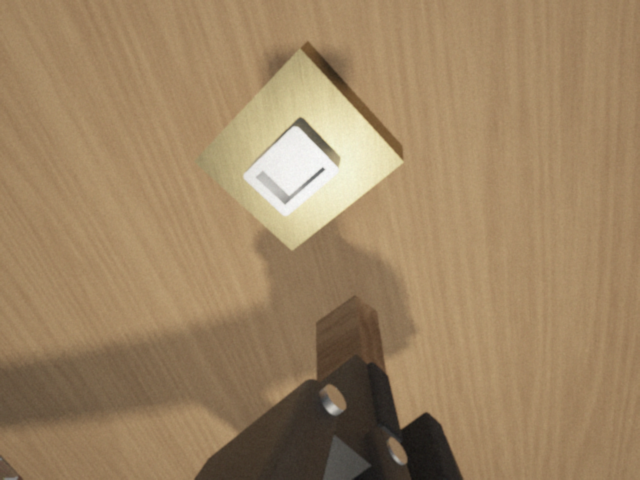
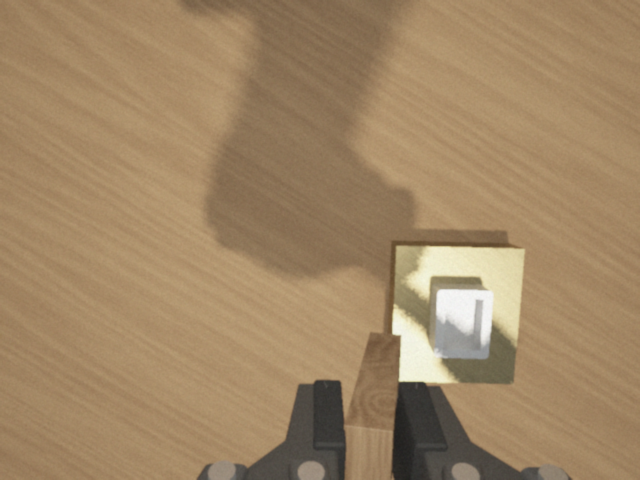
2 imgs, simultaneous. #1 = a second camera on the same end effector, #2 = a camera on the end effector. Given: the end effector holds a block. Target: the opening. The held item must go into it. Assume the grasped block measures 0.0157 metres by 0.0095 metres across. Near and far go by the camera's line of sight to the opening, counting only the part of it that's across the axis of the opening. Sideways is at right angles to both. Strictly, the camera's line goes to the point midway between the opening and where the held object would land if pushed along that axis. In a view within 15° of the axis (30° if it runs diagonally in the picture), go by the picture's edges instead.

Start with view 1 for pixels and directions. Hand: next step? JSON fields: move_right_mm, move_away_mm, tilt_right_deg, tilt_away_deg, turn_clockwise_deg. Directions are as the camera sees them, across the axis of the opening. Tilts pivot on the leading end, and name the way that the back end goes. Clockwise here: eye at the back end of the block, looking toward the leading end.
{"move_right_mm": -28.6, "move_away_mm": -20.7, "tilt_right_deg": -9, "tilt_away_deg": -4, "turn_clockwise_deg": 0}
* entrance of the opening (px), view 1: [290, 173]
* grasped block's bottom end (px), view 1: [346, 316]
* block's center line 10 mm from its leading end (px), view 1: [348, 343]
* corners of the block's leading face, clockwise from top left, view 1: [315, 321], [355, 294], [376, 310], [337, 336]
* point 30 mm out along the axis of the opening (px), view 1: [271, 214]
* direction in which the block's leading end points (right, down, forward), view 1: [-0.02, -0.61, 0.79]
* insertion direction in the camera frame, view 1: [0.13, -0.52, 0.85]
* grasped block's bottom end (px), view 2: [384, 357]
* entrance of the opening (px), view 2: [463, 324]
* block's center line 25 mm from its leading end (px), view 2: [378, 397]
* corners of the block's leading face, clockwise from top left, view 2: [370, 331], [401, 334], [399, 383], [368, 380]
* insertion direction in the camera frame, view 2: [0.03, -0.14, 0.99]
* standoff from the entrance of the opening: 41 mm
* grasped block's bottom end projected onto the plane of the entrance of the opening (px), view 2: [373, 317]
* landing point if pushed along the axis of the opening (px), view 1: [354, 243]

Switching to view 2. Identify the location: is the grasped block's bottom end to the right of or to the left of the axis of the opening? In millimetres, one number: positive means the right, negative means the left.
-29

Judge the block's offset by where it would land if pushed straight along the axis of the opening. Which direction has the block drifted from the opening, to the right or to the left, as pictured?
It has drifted to the left.
